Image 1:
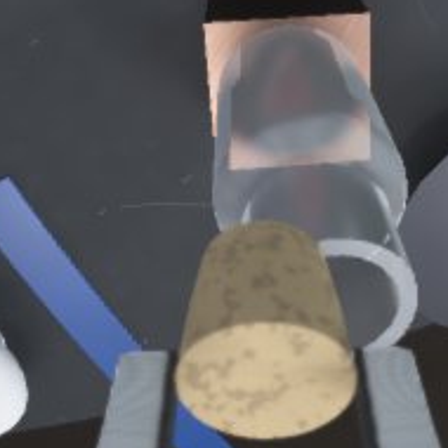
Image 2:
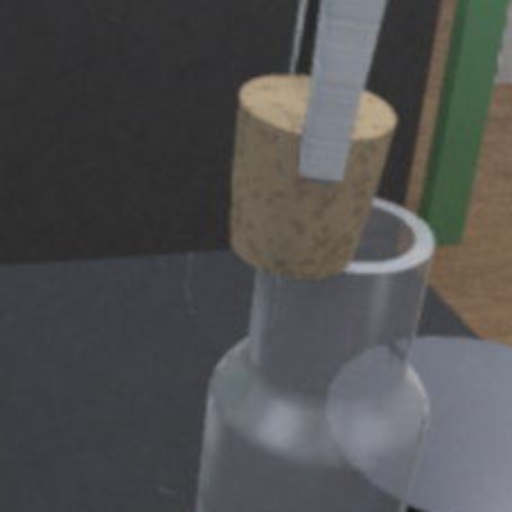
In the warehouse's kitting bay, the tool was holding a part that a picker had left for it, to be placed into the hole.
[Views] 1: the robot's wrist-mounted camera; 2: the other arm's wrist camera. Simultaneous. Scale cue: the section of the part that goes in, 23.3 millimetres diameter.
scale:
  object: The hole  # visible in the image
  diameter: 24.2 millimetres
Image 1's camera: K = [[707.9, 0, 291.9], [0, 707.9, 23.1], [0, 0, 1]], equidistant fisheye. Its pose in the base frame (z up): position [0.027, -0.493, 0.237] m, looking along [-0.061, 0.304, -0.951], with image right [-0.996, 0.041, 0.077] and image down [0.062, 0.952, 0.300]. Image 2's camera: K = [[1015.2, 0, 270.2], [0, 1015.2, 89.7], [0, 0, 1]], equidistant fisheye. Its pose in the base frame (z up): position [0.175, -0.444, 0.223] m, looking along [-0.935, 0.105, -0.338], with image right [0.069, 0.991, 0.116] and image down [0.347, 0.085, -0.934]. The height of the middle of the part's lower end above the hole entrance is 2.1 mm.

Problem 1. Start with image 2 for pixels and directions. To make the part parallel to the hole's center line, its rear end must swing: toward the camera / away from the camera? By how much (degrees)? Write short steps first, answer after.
Leading end at (291,245)
10 mm back along its center line: (301,193)
If it were straight, that would be at (299,192)
The difference has a component of 0.7 px toward the camera
At about 2.64 px/mm, that's 0.7 / 2.64 = 0.3 mm
Its rear end leans asin(0.3 / 10) = 2° that way, so its leading end points away from the camera
=> 2 deg away
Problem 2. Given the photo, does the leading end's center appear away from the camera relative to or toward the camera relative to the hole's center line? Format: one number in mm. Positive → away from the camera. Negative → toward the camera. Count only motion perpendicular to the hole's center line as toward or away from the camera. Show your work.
Image 2: leading end at (291,245), hole at (349,229)
Image 1: leading end at (263,270), hole at (332,309)
Let g be the gap along the axis, d the offset away from image 2's camera, and s the offset to the right in image 2
s ≈ -9.4 mm
In image 2 it looks -4.3 mm out along the axis: 0.89 g + 0.45 d + 0.01 s = -4.3
In image 1 it looks -9.9 mm across the axis (right is positive): 0.95 d - 0.31 s = -9.9
Solving: g = 2.1 mm, d = -13.5 mm
=> -13.5
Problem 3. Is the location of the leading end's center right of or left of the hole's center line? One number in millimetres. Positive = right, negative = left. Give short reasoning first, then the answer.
Leading end at (291,245), hole at (349,229)
Gap along the axis ≈ 2.1 mm
Pushed straight in, it lands at (290,256)
Its miss has a component of 54.1 px left
Scale that way ≈ 5.78 px/mm
Offset = 54.1 / 5.78 = 9.4 mm
=> -9.4
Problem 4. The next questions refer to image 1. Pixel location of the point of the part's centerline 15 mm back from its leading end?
(265,333)
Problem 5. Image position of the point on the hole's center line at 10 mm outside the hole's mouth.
(339,347)
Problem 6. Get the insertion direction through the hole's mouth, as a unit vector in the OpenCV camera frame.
[-0.08, -0.30, 0.95]
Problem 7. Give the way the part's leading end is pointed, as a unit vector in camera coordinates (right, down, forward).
[-0.05, -0.33, 0.94]
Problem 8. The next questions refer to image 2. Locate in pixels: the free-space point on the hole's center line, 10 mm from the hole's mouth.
(357,179)
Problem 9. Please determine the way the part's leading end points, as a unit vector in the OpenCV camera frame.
[-0.15, 0.92, 0.36]
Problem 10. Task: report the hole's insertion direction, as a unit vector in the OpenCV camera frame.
[-0.12, 0.93, 0.34]
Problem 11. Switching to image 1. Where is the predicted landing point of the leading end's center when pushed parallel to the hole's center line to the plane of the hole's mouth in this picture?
(263,262)
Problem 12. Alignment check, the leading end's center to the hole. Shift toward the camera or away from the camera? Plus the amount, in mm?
12.5 mm away
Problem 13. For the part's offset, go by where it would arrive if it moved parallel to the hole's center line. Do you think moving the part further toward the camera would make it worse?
Yes
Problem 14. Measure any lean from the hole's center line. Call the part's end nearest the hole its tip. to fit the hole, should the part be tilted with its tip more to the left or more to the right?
left
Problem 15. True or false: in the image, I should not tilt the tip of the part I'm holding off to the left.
False
